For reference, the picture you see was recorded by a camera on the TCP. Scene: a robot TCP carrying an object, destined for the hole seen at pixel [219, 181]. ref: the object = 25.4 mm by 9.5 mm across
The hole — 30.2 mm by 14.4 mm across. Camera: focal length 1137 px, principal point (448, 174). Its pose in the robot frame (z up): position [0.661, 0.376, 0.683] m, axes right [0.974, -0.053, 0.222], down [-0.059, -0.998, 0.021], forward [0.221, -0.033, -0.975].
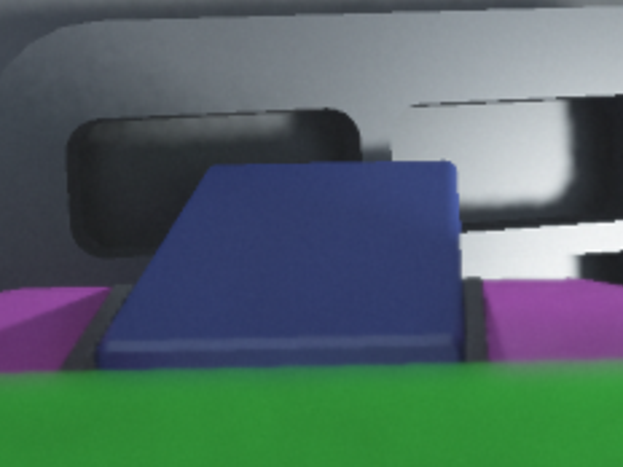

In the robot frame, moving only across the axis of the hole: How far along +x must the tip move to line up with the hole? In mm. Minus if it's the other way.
-11.2
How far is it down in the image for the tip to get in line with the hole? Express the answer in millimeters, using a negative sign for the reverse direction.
-2.3
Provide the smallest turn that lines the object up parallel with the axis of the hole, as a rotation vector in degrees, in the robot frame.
[-16, 13, 0]
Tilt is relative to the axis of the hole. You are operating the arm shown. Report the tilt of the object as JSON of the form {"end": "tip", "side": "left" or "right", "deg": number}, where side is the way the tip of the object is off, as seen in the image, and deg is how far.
{"end": "tip", "side": "right", "deg": 12}
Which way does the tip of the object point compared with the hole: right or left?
Right
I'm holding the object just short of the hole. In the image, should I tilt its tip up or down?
Down
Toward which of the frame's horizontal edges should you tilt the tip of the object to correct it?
Toward the bottom edge
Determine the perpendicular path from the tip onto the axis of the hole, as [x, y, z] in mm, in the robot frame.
[-11.2, 2.9, 0.0]
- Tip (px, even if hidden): (334, 205)
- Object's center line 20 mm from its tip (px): (313, 284)
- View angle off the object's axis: 20 degrees
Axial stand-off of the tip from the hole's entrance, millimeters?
Can't tell exactly when looking along the axis: roughly 0 to 10 mm. A look from the side would settle it.
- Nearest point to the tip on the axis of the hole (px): (220, 183)
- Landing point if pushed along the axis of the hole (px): (328, 203)
